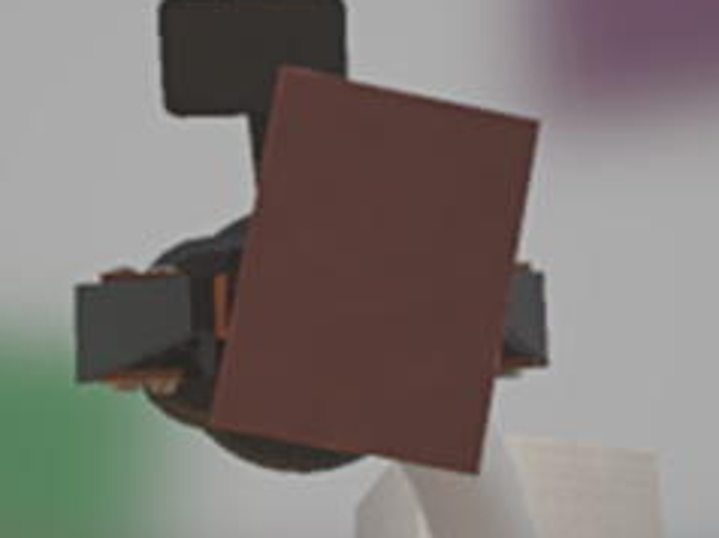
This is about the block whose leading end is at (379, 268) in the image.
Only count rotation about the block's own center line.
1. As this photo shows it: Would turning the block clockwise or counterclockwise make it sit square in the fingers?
counterclockwise
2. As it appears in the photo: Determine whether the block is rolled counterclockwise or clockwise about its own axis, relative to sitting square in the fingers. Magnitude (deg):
clockwise, 13 degrees
